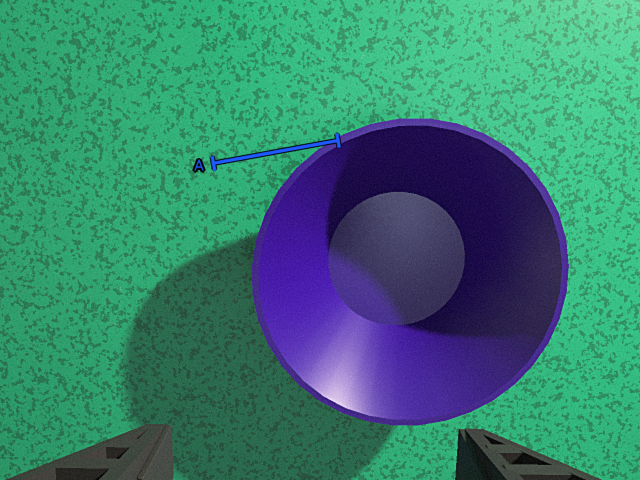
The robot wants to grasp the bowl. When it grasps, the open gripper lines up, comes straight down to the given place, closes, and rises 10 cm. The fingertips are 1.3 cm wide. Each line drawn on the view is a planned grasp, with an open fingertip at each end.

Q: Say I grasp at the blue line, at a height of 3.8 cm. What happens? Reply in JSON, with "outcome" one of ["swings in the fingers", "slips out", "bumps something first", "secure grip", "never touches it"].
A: {"outcome": "bumps something first"}
